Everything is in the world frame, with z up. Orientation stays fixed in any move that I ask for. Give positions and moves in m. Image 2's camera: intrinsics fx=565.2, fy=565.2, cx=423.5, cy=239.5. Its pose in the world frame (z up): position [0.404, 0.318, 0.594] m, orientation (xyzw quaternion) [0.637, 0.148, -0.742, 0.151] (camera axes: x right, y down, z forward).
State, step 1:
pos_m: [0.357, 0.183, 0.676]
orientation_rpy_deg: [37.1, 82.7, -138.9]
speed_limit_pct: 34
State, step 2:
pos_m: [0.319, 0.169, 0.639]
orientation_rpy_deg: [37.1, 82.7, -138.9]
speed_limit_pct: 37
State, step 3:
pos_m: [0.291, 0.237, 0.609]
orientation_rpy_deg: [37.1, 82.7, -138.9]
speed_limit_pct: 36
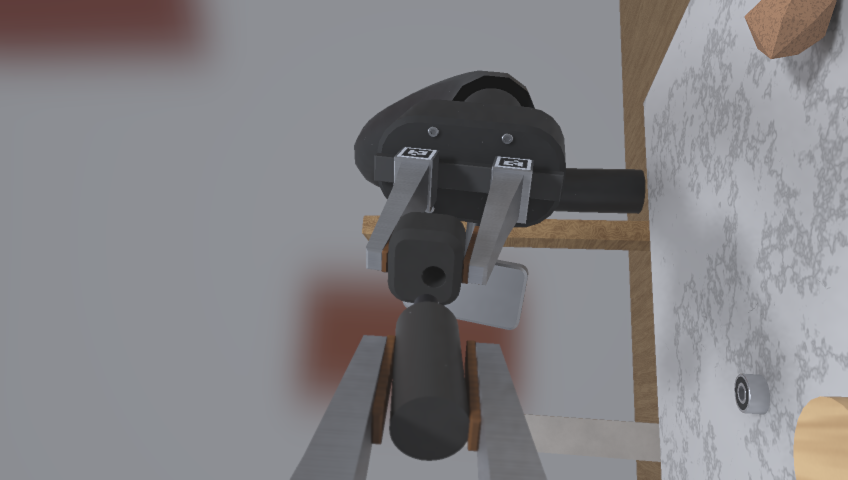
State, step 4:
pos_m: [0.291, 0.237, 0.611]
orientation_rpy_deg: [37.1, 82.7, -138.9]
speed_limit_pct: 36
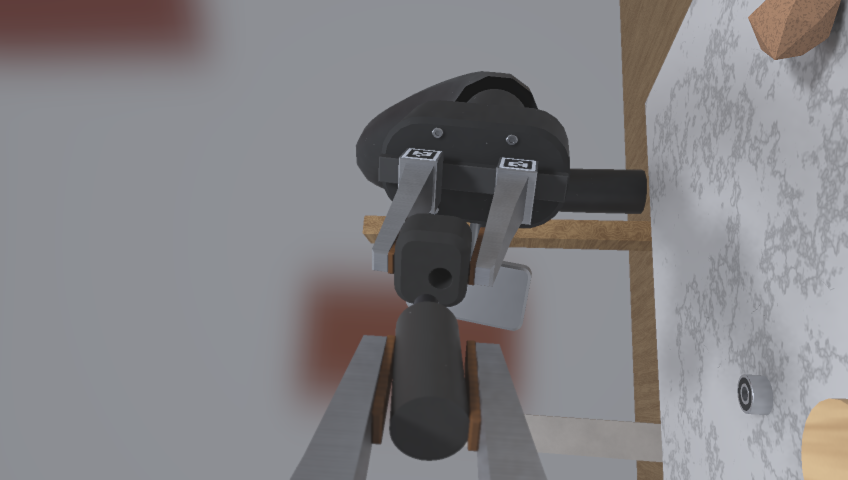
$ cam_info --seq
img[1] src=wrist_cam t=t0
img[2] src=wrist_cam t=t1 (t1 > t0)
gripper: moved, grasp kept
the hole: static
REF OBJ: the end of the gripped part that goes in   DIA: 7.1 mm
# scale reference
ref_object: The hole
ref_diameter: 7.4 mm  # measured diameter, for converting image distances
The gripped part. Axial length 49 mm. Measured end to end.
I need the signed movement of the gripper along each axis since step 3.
[0.000, 0.000, 0.002]
